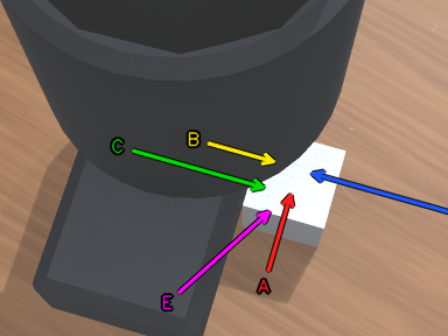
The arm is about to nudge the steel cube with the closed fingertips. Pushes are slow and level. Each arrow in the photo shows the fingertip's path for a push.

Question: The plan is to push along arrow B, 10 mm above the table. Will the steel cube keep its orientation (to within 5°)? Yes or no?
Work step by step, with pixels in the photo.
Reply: The push goes from [209, 143] to [273, 161].
In the photo, it goes mostly right.
The center of mass is at [292, 189].
The push's line passes above the center of mass.
Pushing right, above the center of mass, turns it clockwise.
Answer: No
